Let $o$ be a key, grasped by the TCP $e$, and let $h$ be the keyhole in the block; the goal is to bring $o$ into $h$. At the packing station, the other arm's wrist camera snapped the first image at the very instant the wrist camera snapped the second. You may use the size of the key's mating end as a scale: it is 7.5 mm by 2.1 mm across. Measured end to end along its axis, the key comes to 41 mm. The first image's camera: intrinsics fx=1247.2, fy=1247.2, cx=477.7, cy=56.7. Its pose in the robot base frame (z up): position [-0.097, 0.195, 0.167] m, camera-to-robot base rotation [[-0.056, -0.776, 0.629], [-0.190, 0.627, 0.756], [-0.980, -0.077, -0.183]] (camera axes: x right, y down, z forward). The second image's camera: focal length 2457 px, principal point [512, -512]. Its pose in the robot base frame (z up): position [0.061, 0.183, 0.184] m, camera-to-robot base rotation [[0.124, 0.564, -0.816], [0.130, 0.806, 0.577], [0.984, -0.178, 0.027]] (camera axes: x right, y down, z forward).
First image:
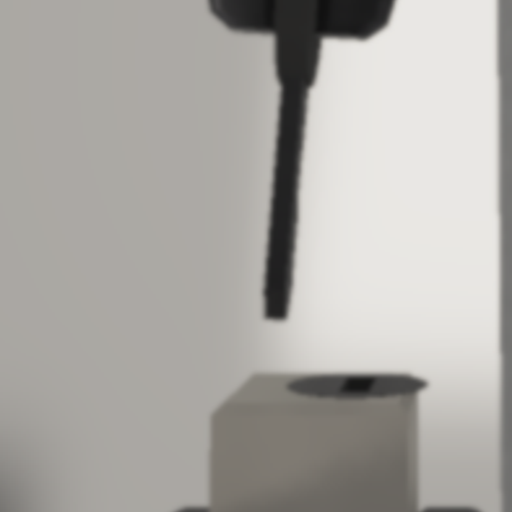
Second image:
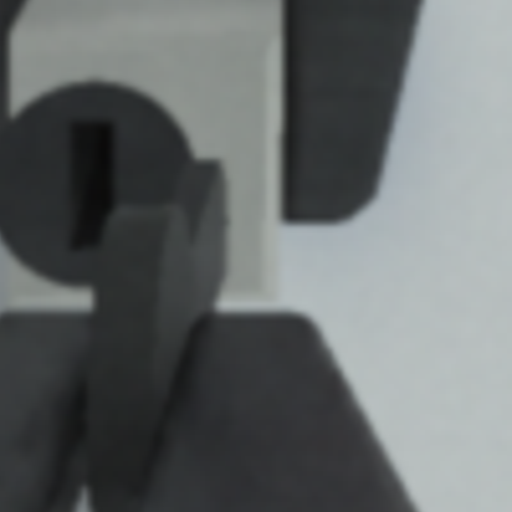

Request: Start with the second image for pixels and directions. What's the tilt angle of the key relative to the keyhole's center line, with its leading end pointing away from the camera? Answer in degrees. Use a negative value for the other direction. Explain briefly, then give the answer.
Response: Leading end at [211, 204]
30 mm back along its center line: [151, 394]
If it were straight, that would be at [192, 379]
The difference has a component of 21.8 px away from the camera
At about 20.25 px/mm, that's 21.8 / 20.25 = 1.1 mm
Its tail end leans asin(1.1 / 30) = 2° that way, so its leading end points toward the camera
Answer: -2
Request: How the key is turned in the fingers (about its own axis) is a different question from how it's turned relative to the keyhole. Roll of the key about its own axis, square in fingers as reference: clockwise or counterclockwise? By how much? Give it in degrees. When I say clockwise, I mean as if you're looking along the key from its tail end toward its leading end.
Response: counterclockwise, 3°
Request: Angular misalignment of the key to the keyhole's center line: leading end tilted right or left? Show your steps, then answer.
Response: Leading end at [211, 204]
30 mm back along its center line: [151, 394]
If it were straight, that would be at [192, 379]
The difference has a component of 38.0 px left
At about 20.17 px/mm, that's 38.0 / 20.17 = 1.9 mm
Its tail end leans asin(1.9 / 30) = 4° that way, so its leading end points right
Answer: right
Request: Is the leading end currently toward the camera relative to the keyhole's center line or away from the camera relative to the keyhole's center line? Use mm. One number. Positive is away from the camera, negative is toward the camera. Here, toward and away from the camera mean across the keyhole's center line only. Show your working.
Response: The second image: leading end at [211, 204], keyhole at [92, 184]
The first image: leading end at [276, 319], keyhole at [357, 385]
Let g be the gap along the axis, d the offset away from the second image's camera, and s the offset to the right in the second image
s ≈ 7.6 mm
In the second image it looks -0.6 mm out along the axis: 0.28 g + 0.96 d - 0.08 s = -0.6
In the first image it looks 6.2 mm out along the axis: 0.98 g + 0.17 d + 0.05 s = 6.2
Solving: g = 6.3 mm, d = -1.8 mm
Answer: -1.8
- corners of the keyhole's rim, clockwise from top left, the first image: [347, 377], [376, 377], [369, 393], [338, 393]
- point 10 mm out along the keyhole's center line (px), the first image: [358, 278]
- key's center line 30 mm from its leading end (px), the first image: [302, 7]
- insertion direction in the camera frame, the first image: [0.00, 1.00, -0.08]
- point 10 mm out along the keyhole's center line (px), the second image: [78, 231]
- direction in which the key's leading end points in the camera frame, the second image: [-0.02, -0.02, 1.00]
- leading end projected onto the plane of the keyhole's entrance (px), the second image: [214, 176]
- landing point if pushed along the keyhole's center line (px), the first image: [275, 385]
